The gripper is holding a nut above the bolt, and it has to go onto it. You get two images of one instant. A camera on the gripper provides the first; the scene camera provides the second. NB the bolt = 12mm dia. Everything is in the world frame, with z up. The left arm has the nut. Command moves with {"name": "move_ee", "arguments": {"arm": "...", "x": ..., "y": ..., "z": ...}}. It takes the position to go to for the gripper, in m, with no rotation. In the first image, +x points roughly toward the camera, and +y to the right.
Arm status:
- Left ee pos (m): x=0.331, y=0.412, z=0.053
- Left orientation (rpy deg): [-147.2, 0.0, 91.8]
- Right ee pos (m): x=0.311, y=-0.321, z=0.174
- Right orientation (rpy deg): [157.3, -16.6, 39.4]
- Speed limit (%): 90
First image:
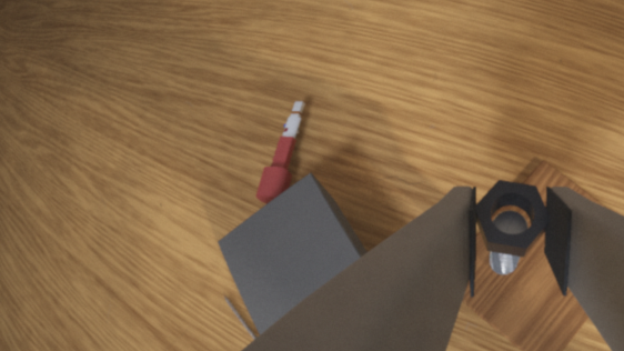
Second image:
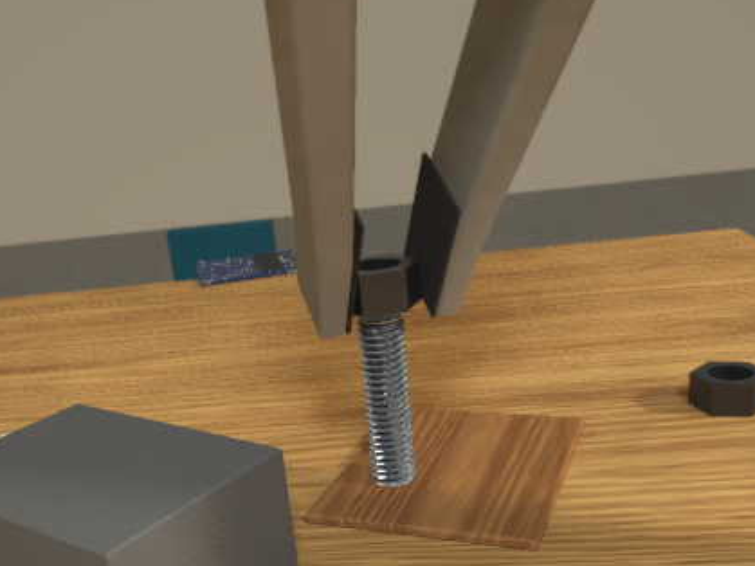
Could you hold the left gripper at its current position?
{"name": "move_ee", "arguments": {"arm": "left", "x": 0.331, "y": 0.412, "z": 0.053}}

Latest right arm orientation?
[157.3, -16.6, 39.4]
